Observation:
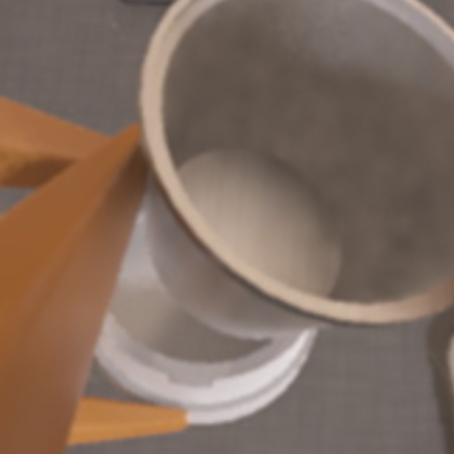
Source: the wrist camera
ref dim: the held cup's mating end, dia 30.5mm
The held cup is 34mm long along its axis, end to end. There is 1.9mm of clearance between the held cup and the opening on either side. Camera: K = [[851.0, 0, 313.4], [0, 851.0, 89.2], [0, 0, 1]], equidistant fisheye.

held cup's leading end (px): [248, 237]
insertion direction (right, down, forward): [-0.15, 0.57, 0.81]
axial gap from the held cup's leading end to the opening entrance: 12.6 mm
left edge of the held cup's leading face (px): [147, 210]
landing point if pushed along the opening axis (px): [241, 270]
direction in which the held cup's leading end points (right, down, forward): [-0.38, 0.52, 0.76]
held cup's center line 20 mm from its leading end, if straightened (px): [262, 171]
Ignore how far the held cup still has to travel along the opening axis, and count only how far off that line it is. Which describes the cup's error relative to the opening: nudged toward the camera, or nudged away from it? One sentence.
It's nudged toward the camera.
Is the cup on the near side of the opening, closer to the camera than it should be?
Yes
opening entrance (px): [203, 260]
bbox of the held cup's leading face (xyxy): [145, 145, 343, 338]
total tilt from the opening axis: 13.8 deg
